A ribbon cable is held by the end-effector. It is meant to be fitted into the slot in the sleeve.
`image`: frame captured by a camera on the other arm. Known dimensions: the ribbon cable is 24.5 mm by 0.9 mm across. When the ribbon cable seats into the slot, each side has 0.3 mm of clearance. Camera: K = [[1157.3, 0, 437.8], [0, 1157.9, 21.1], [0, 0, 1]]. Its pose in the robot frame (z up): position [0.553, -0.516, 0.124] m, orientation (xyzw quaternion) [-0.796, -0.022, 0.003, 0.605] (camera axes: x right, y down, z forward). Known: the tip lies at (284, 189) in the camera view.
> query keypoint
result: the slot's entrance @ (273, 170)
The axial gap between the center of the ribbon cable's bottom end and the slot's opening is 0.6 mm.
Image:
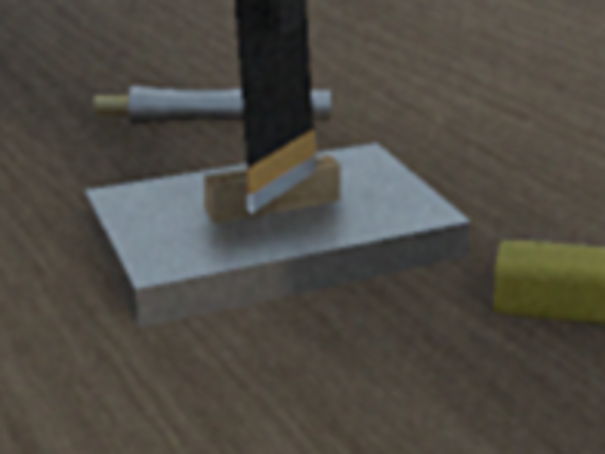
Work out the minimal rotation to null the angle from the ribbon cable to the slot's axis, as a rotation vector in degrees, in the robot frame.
[-1, 3, 0]
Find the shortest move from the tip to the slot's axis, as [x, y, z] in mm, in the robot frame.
[-4.7, 12.3, 0.0]
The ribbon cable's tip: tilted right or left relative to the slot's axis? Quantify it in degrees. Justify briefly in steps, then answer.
Tip at (284, 189)
30 mm back along its center line: (276, 61)
If it were straight, that would be at (282, 60)
The difference has a component of 6.6 px left
At about 4.7 px/mm, that's 6.6 / 4.7 = 1.4 mm
Its upper end leans asin(1.4 / 30) = 3° that way, so its tip points right
Answer: Right, 3 degrees
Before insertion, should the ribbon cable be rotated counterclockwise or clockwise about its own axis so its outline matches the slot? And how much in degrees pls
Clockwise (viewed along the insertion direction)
Clockwise, 35 degrees
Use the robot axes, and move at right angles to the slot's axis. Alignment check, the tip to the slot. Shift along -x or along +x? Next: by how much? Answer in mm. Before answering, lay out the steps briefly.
Move right ≈ -2.5 mm, along [0.98, 0.18, 0.00]
Move farther from the camera ≈ 12.9 mm, along [-0.18, 0.98, 0.00]
x: -2.5 × 0.98 + 12.9 × -0.18 = -4.8 mm
Answer: -x, 4.8 mm
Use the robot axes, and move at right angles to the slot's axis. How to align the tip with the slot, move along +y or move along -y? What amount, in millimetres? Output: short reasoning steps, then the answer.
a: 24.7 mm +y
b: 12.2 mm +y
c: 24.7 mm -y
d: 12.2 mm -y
Move right ≈ -2.5 mm, along [0.98, 0.18, 0.00]
Move farther from the camera ≈ 12.9 mm, along [-0.18, 0.98, 0.00]
y: -2.5 × 0.18 + 12.9 × 0.98 = 12.2 mm
Answer: b
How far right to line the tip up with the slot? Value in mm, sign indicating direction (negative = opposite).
-2.5
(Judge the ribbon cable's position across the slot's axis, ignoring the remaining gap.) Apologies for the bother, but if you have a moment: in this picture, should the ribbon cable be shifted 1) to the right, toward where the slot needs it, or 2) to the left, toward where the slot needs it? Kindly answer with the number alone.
2
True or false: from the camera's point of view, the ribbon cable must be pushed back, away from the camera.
True
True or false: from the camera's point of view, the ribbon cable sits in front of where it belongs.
True
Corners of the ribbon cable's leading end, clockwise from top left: (249, 211), (313, 169), (316, 170), (253, 212)
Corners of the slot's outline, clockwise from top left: (219, 177), (322, 160), (324, 162), (221, 180)
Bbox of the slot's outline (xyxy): [219, 160, 324, 180]
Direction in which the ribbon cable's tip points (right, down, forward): [0.02, 0.96, 0.29]
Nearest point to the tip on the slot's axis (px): (273, 167)
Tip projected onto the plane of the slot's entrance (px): (284, 192)
